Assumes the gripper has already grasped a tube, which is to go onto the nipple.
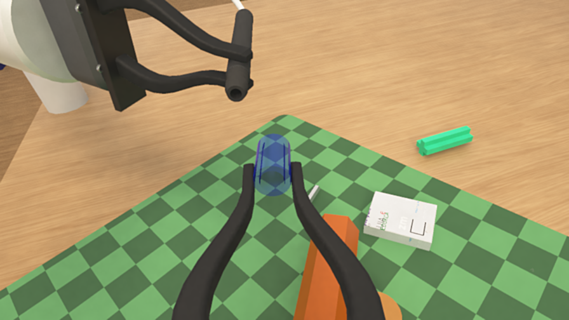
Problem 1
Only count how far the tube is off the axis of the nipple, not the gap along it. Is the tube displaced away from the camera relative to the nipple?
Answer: Yes
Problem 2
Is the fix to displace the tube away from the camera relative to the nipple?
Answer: No
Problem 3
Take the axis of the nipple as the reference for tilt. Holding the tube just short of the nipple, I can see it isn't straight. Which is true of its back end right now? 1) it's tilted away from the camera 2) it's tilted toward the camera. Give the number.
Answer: 2
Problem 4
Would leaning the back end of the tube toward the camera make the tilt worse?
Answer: Yes
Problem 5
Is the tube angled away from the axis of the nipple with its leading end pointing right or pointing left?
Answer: Right
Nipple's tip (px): [235, 93]
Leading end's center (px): [273, 147]
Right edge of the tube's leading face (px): [290, 148]
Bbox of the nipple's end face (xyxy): [226, 85, 245, 102]
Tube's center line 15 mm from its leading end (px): [272, 165]
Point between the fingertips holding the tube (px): [272, 167]
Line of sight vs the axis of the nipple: 29°
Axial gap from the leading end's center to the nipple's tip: 7.3 mm
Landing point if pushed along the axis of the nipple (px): [273, 139]
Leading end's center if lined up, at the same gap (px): [235, 102]
